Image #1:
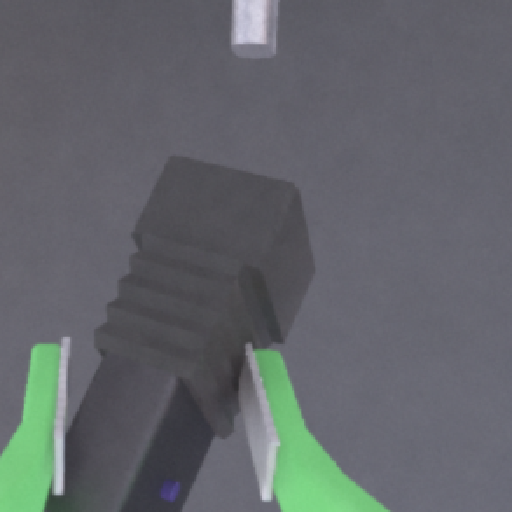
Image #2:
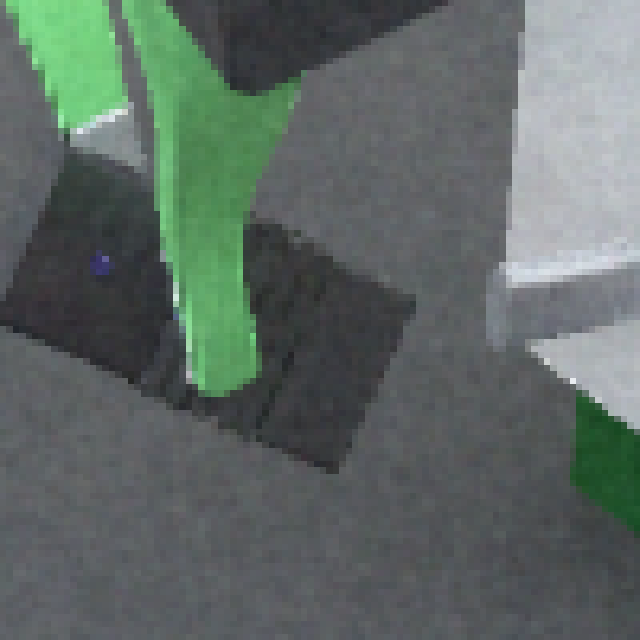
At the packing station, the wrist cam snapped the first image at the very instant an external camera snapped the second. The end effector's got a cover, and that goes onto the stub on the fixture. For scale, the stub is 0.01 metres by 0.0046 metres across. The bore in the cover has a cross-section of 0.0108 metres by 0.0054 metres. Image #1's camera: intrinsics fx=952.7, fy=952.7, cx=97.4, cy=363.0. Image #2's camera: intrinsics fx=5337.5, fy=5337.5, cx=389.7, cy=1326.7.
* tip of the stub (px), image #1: x=253, y=50
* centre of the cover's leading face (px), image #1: x=246, y=215
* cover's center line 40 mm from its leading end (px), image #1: x=111, y=509
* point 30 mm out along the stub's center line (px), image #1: x=239, y=306
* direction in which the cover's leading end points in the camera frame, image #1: [0.42, -0.88, 0.23]
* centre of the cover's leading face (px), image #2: x=354, y=371
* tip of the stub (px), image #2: x=498, y=308
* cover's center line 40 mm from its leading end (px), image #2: x=50, y=238
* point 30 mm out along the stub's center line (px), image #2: x=274, y=356
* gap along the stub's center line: 19 mm
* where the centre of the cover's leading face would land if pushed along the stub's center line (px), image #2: x=494, y=341
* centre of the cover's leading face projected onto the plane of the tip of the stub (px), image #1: x=254, y=57
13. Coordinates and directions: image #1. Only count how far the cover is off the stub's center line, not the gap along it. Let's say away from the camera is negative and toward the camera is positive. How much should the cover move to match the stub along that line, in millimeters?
+4 mm
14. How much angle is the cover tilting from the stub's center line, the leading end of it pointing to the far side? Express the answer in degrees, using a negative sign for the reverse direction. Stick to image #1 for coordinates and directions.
26
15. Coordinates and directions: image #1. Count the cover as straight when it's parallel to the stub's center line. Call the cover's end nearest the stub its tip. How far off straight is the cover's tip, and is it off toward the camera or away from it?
26°, away from the camera
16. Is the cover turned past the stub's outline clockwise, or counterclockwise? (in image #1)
counterclockwise
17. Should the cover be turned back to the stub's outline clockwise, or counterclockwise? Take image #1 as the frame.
clockwise
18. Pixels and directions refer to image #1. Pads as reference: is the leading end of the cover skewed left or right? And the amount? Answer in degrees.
right, 23°
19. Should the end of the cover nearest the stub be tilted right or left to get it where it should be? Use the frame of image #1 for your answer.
left
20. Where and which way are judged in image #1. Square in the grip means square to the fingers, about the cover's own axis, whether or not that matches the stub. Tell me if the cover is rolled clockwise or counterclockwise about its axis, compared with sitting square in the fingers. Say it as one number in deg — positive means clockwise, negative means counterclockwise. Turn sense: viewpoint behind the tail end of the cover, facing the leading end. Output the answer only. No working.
-20
